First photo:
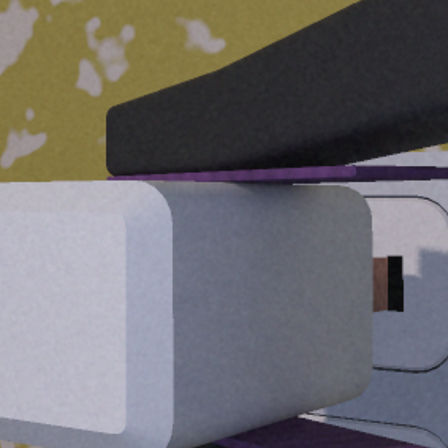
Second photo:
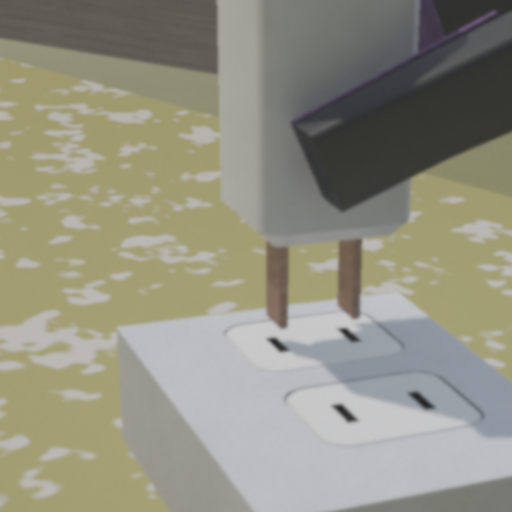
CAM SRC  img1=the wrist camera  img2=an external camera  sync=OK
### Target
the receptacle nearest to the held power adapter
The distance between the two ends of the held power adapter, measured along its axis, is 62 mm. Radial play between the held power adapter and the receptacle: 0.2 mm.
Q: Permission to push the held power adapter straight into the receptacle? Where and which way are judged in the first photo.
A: Yes. It's lined up and straight, so guide it straight in.

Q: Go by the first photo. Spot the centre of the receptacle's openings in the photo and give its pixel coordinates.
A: (344, 281)

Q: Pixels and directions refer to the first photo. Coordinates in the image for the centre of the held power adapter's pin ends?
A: (331, 281)

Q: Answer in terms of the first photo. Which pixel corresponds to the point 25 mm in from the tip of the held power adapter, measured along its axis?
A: (233, 292)

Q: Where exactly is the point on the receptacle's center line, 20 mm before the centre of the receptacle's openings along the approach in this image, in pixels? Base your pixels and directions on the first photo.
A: (271, 289)

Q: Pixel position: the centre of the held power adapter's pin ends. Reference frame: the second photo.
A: (313, 318)

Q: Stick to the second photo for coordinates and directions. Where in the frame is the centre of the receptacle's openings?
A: (313, 339)

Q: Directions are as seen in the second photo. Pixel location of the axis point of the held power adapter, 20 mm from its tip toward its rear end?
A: (314, 201)

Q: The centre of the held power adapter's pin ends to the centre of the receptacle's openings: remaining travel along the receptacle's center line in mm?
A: 3.7 mm

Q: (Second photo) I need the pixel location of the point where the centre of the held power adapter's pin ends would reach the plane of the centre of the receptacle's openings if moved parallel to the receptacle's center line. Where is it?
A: (313, 339)

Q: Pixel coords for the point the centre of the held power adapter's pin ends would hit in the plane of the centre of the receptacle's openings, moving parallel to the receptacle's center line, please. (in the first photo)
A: (343, 279)
